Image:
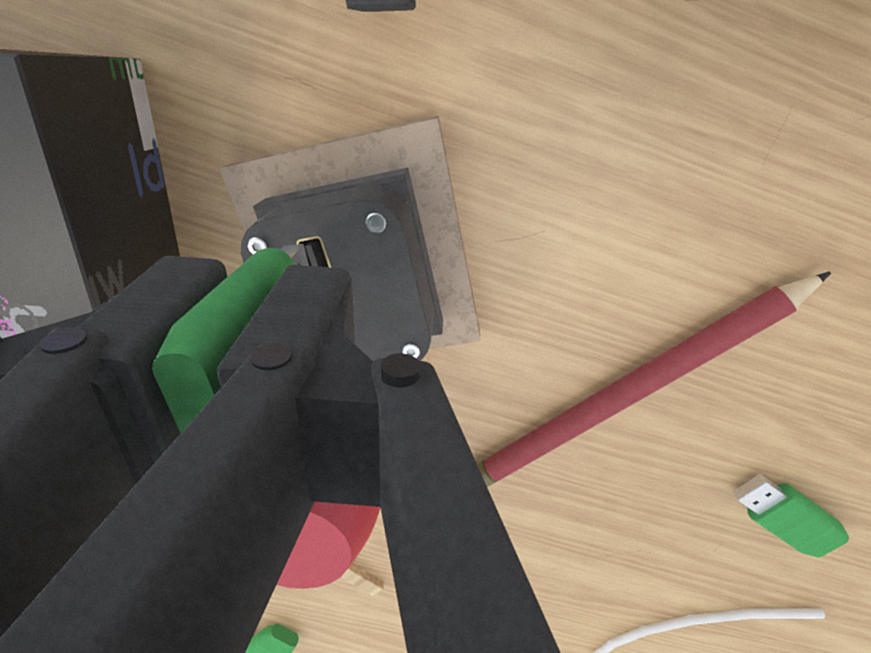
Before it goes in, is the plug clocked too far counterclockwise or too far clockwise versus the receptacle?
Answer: clockwise

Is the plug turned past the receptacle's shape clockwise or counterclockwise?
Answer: clockwise

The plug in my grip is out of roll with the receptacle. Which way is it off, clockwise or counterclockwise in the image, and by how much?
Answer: Clockwise, by 6°.

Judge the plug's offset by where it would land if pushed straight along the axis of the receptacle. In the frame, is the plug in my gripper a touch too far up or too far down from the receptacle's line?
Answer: up

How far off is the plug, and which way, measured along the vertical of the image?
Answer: 1 mm toward the top

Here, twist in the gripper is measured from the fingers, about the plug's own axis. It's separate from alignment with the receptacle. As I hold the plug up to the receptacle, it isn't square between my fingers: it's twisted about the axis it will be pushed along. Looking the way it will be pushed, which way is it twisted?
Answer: Counterclockwise

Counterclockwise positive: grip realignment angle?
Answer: -10°

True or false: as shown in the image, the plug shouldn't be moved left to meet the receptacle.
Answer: True
